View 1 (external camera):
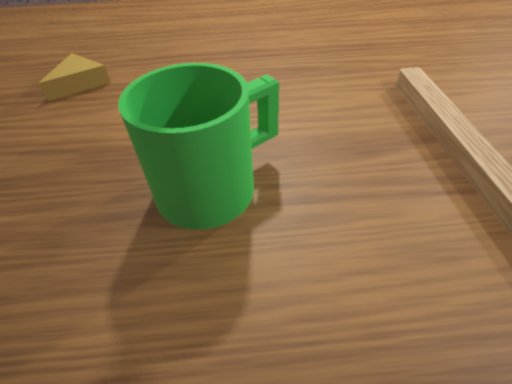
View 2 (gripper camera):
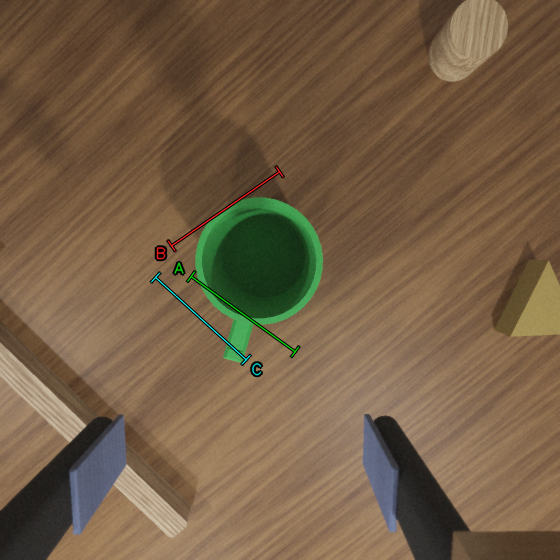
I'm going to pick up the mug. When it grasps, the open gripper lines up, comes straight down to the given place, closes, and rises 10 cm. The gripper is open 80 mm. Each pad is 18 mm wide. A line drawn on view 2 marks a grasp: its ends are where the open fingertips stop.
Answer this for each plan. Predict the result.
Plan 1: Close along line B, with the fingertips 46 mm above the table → It slips out as the fingers close.
